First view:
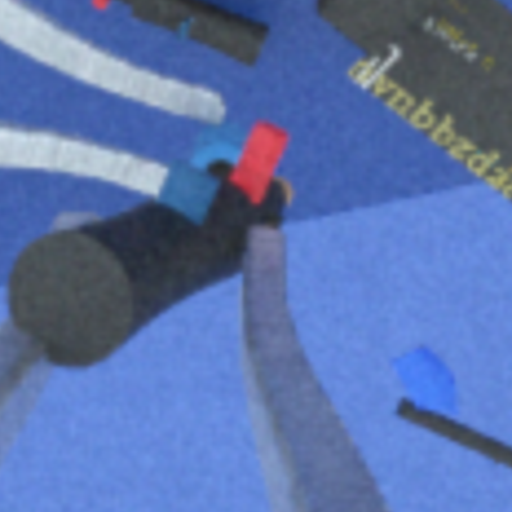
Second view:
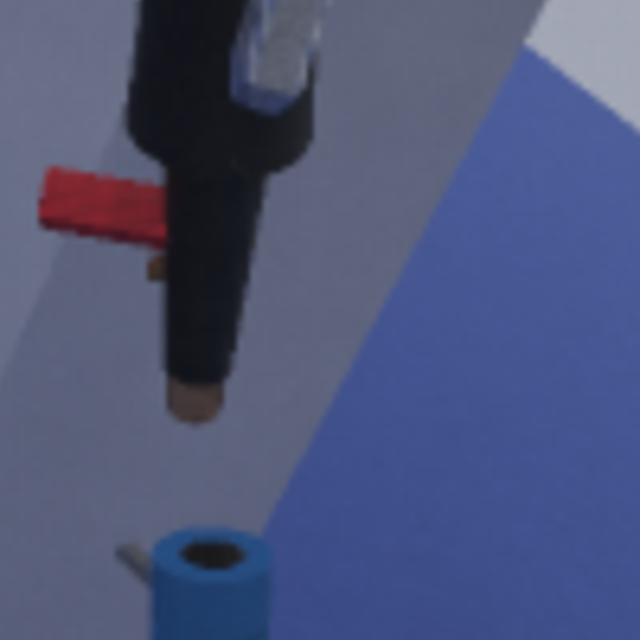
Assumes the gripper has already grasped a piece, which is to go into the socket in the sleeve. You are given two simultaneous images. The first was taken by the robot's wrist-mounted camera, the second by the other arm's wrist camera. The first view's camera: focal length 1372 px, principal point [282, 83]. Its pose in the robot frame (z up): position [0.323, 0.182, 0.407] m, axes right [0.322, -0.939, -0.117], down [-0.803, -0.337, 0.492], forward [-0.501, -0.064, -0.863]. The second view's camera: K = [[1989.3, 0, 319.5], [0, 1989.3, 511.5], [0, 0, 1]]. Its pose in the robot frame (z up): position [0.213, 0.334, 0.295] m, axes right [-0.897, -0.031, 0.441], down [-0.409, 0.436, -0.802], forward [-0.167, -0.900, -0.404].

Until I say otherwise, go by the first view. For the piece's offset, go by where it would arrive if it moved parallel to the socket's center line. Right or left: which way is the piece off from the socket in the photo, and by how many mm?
Right, 9.5 mm
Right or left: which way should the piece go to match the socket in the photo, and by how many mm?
Left, 9.5 mm
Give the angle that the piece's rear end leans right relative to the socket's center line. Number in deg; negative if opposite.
-19
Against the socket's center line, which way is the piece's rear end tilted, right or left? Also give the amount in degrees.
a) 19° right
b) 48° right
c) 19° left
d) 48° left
c
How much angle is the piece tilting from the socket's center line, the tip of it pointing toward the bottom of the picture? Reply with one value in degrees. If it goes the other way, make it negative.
3
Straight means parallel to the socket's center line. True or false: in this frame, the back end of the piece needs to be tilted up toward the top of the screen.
False
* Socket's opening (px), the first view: [221, 175]
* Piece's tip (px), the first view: [277, 191]
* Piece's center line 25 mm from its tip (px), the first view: [224, 219]
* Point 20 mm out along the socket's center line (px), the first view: [217, 202]
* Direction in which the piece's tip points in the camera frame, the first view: [0.31, -0.09, 0.95]
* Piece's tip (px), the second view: [193, 406]
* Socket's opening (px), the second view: [212, 554]
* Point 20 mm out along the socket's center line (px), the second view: [220, 350]
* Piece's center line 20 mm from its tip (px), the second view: [209, 234]
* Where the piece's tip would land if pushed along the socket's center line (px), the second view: [190, 509]
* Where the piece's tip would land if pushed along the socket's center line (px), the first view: [276, 178]
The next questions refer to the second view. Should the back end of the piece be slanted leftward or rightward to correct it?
It should be slanted leftward.
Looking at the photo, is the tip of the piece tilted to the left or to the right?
To the left.
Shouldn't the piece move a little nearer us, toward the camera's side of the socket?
Yes
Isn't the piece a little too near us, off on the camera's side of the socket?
No
